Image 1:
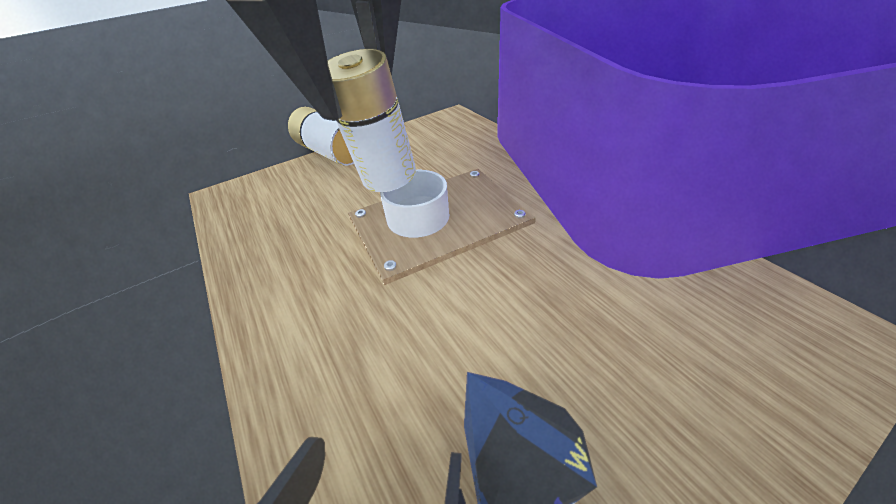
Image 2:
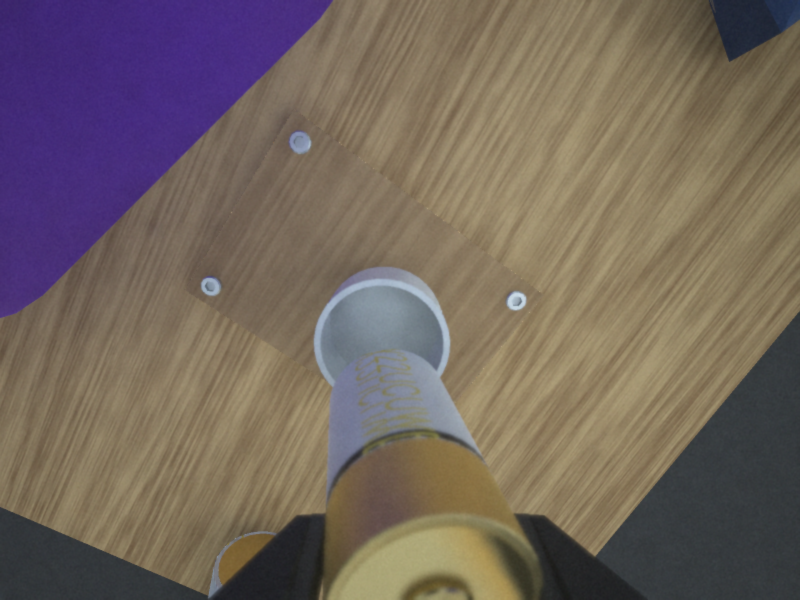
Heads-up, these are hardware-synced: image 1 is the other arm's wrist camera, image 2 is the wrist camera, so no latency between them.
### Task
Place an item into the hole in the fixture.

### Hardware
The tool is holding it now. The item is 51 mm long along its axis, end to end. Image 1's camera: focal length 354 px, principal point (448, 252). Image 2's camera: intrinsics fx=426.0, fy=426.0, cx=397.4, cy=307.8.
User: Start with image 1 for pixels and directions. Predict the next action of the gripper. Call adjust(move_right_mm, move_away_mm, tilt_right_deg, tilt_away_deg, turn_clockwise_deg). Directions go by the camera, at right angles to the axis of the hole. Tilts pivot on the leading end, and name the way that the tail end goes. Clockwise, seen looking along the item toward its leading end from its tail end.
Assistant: adjust(10.0, -6.1, 6, 5, 0)
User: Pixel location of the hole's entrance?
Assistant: (413, 187)
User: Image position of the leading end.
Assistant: (389, 174)
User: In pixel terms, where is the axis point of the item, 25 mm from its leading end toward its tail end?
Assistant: (372, 126)
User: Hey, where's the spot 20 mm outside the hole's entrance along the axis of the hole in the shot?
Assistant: (406, 147)
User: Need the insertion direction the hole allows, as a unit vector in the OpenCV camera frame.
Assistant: [0.07, 0.72, 0.69]
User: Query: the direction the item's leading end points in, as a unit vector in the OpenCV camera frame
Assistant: [0.15, 0.64, 0.76]
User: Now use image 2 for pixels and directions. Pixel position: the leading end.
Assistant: (387, 402)
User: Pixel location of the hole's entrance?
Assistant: (382, 345)
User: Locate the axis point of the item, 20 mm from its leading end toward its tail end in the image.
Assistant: (400, 454)
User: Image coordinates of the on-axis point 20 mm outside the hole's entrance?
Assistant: (378, 381)
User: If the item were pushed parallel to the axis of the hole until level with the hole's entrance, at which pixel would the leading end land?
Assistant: (388, 391)
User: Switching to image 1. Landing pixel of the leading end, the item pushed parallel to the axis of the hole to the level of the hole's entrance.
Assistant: (391, 183)
